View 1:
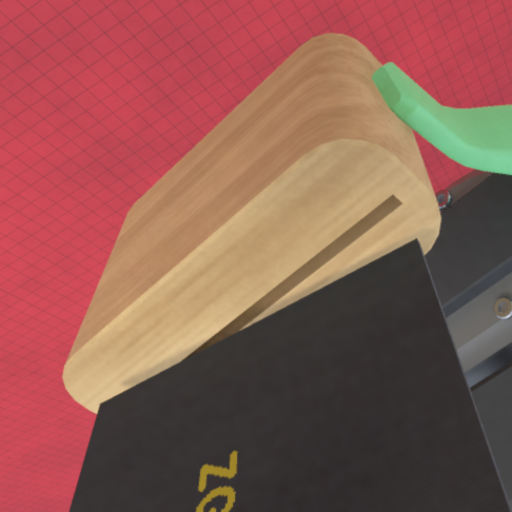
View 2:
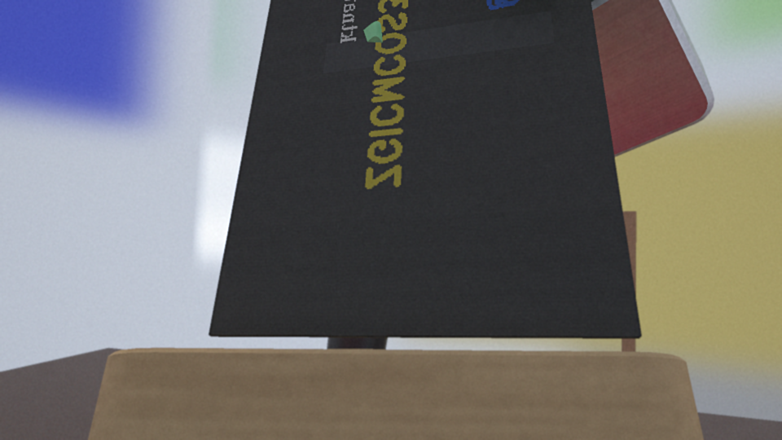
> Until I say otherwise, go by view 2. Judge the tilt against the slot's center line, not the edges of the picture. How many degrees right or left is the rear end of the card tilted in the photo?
2° right.
